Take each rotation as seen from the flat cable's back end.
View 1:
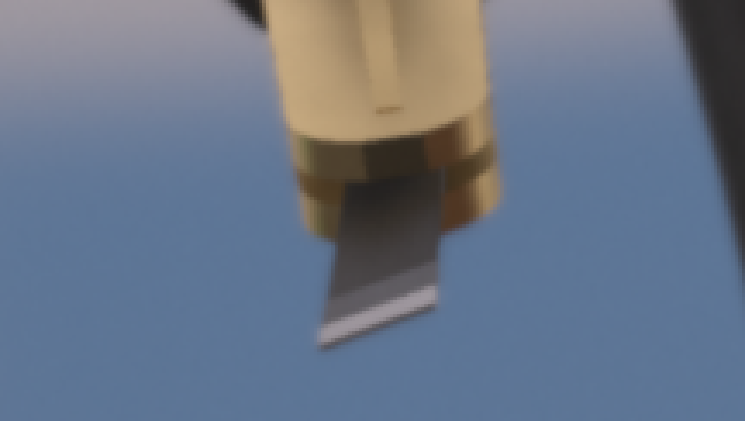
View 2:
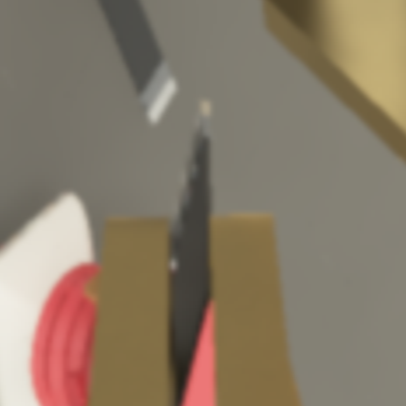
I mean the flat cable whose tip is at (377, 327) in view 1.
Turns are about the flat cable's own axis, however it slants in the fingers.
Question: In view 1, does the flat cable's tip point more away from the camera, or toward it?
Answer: toward

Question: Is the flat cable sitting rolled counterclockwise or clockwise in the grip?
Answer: clockwise

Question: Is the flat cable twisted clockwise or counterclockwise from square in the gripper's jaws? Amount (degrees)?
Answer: clockwise, 14°
